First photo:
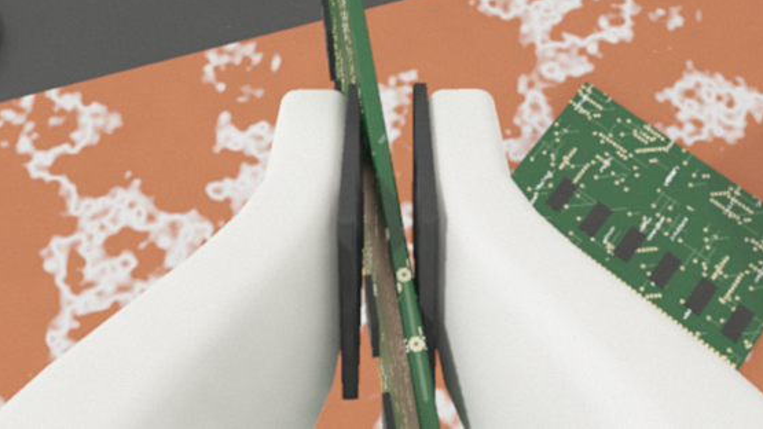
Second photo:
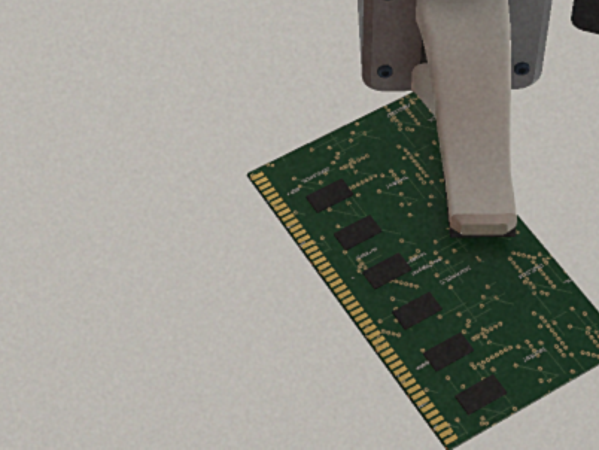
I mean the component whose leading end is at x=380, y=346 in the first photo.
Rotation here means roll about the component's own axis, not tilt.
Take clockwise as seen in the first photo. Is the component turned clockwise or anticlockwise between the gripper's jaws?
Anticlockwise
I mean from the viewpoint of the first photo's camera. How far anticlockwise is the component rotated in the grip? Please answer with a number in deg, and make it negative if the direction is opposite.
9
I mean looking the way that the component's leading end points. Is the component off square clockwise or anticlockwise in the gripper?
Anticlockwise
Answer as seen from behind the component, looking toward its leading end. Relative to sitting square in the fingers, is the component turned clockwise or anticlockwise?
Anticlockwise
